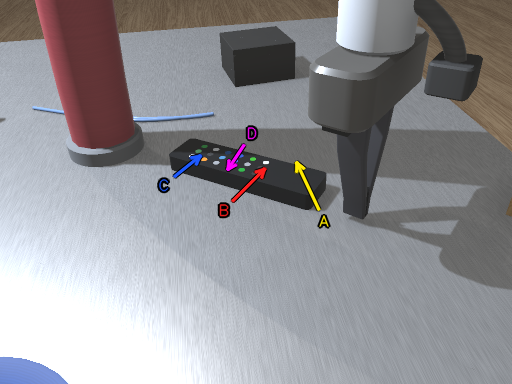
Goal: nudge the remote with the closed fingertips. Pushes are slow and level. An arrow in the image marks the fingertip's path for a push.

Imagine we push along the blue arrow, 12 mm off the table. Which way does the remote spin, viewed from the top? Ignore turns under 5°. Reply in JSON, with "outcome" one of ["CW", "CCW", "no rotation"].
{"outcome": "CW"}
